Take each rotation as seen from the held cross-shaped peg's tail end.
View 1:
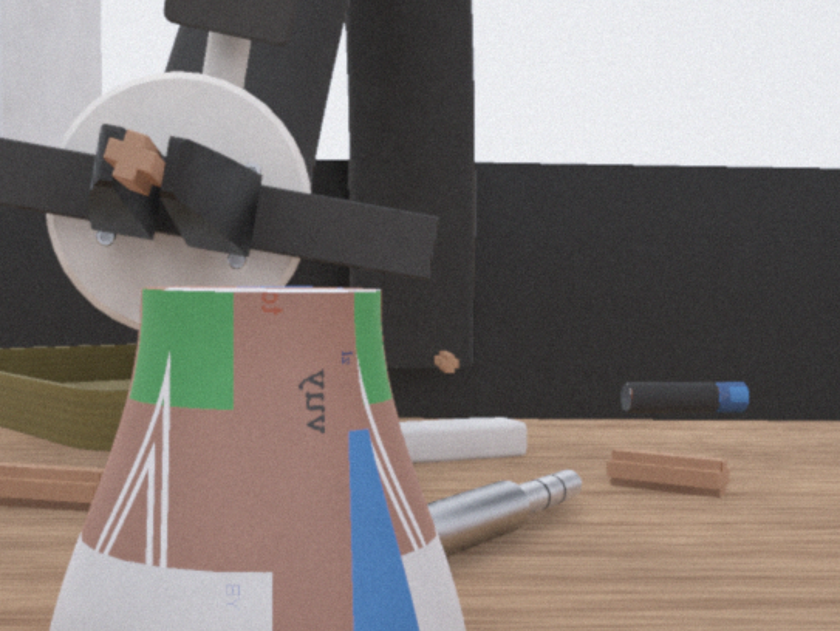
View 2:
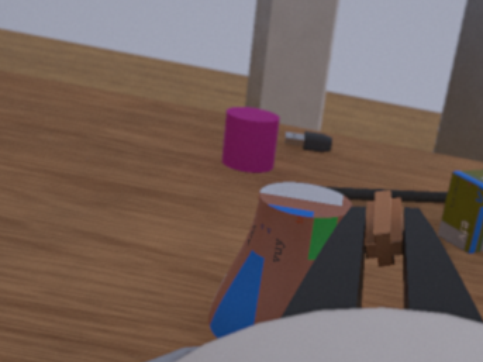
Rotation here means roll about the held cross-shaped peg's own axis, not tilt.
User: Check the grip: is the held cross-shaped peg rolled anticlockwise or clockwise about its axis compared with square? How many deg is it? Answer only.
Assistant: anticlockwise, 9°

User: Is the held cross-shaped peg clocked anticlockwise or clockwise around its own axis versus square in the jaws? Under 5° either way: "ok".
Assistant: anticlockwise

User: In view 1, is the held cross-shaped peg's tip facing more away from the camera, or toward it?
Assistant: toward
